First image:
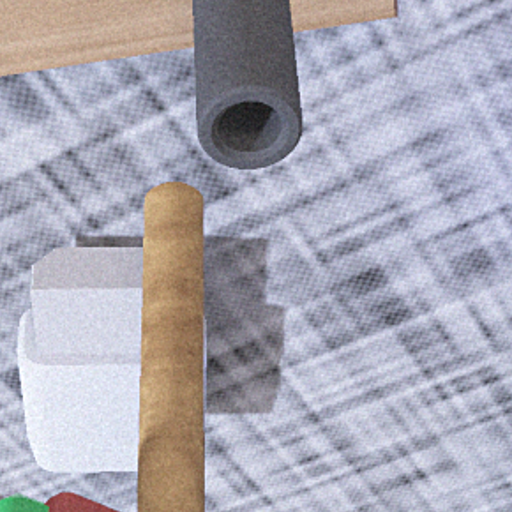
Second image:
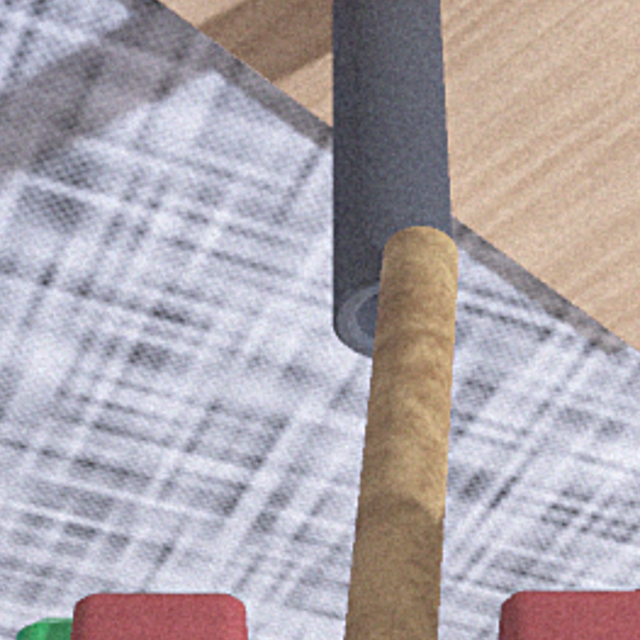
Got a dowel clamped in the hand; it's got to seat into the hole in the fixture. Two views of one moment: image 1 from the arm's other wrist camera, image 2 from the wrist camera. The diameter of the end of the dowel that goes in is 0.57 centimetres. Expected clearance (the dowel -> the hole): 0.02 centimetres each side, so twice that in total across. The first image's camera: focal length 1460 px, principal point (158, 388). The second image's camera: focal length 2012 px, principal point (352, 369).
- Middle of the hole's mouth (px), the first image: (250, 131)
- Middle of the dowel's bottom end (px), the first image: (174, 195)
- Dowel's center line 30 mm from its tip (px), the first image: (170, 473)
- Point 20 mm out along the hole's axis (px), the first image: (260, 284)
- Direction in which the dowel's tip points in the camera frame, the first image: [0.01, -0.85, 0.53]
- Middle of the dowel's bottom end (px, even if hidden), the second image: (421, 251)
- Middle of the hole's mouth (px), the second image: (394, 323)
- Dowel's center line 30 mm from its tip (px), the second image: (398, 537)
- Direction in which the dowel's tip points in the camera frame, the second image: [0.07, -0.65, 0.76]
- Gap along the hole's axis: 1.4 mm
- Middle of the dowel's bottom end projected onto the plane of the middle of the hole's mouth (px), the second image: (421, 238)
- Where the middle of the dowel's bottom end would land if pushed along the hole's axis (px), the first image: (174, 186)
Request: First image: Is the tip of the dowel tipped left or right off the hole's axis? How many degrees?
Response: Right, 2 deg
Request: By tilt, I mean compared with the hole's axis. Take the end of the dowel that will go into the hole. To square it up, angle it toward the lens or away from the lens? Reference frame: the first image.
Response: Away from the lens
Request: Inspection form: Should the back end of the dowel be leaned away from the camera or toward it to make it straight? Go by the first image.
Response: The back end should be leaned 9° toward the camera.
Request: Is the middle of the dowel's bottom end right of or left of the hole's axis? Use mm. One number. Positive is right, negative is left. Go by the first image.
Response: -7.4
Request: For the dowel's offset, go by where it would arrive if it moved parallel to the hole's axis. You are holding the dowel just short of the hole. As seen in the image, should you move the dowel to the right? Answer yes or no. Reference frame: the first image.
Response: Yes
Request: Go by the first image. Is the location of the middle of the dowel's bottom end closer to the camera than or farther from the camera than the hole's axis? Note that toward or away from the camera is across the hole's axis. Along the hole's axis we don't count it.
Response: Farther
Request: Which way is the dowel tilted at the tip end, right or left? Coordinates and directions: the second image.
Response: Right
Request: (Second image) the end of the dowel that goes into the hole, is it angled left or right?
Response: right
